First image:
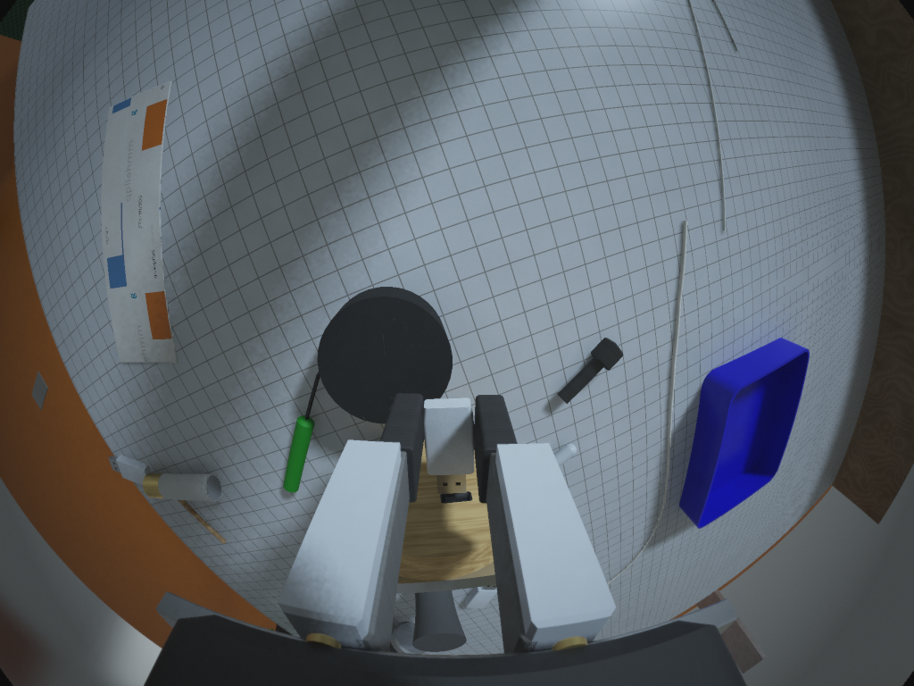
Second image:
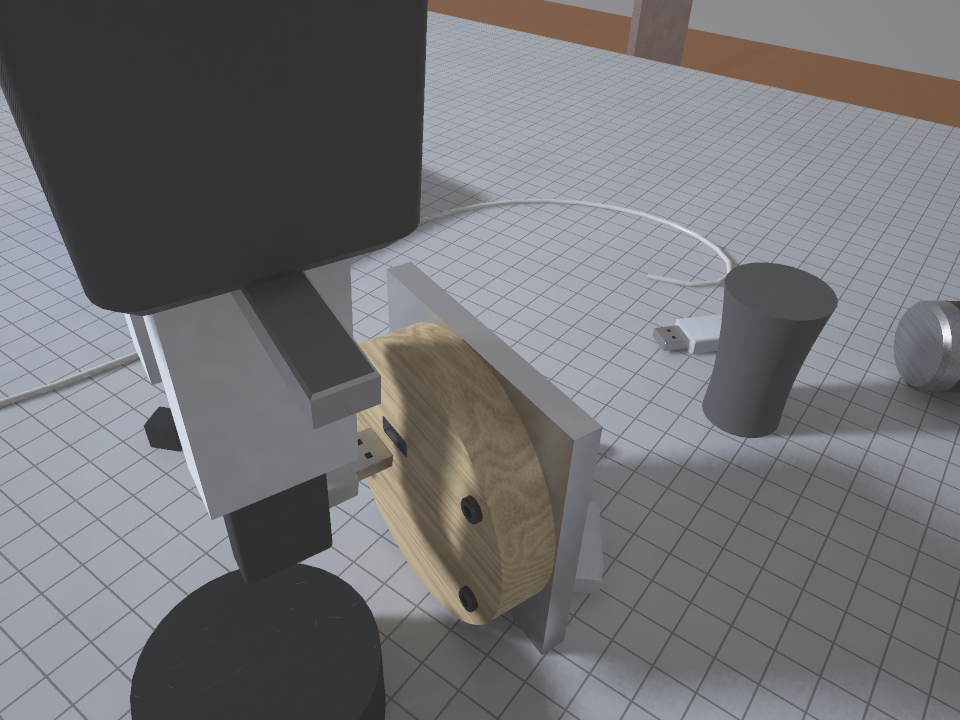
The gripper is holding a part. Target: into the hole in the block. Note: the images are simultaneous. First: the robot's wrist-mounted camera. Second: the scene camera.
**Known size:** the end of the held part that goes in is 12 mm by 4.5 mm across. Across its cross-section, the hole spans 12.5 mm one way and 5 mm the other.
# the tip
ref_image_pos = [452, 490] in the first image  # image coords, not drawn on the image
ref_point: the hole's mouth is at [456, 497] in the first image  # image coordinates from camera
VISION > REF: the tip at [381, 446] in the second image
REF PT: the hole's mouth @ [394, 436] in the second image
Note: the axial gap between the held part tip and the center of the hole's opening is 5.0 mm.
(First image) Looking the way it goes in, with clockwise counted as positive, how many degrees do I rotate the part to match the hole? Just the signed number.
-7
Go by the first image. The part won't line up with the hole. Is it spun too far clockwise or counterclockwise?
It's spun 7° too far clockwise.
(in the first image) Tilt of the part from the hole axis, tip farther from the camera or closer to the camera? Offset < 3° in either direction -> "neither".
neither
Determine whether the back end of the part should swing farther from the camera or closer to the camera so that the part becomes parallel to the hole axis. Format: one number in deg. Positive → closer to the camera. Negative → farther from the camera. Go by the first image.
-1
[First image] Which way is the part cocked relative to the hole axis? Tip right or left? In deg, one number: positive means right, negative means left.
2
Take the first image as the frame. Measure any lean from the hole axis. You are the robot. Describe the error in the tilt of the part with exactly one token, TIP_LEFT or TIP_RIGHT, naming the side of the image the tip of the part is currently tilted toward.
TIP_RIGHT
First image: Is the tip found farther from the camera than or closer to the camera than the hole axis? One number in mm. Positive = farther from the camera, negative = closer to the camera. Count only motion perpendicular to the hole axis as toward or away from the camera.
-0.6
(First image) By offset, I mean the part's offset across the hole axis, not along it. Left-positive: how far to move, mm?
-1.7 mm
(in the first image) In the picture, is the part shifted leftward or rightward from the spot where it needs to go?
It's shifted leftward.
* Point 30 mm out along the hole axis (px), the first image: [456, 442]
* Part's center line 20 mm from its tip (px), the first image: [450, 454]
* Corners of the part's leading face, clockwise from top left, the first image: [438, 486], [466, 486], [466, 493], [438, 494]
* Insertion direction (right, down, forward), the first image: [0.00, 0.95, 0.32]
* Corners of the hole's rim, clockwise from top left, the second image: [383, 417], [405, 443], [406, 456], [384, 430]
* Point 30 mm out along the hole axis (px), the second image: [293, 479]
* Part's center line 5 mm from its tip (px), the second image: [365, 453]
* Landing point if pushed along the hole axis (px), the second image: [397, 439]
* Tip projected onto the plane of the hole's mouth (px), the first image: [452, 498]
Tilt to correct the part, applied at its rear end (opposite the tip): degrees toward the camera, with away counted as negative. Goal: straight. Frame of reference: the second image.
-2°
